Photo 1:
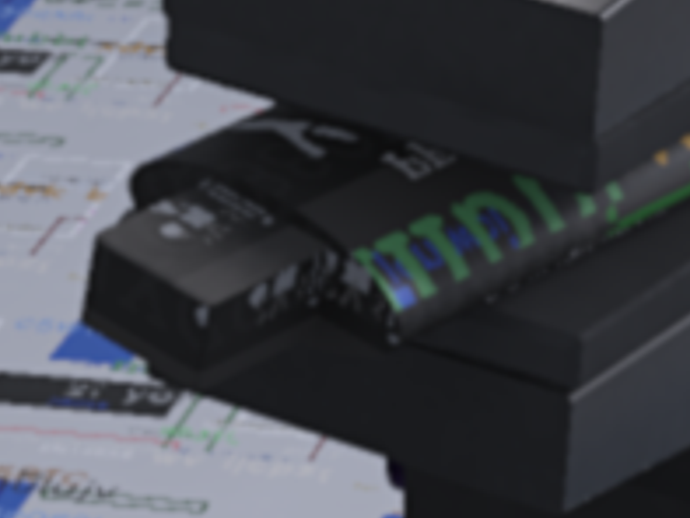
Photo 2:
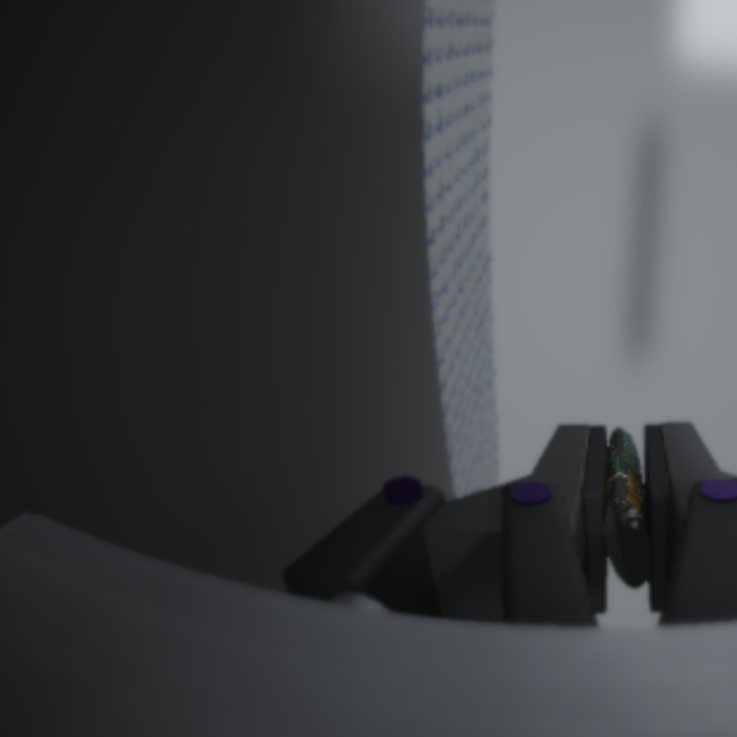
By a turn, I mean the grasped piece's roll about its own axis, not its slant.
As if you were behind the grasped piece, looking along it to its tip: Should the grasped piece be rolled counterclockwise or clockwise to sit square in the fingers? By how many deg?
9 deg clockwise
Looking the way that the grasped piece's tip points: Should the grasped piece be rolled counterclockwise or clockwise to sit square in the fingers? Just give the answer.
clockwise
